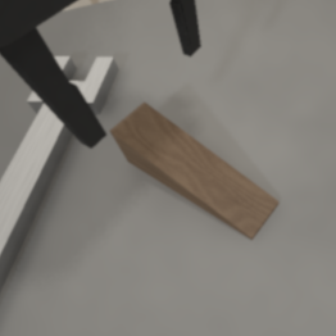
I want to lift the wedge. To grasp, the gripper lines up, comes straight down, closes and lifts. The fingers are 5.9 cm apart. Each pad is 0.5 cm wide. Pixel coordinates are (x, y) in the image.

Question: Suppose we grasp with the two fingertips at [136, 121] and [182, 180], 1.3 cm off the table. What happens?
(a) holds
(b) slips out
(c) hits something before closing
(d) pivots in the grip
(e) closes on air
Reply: c
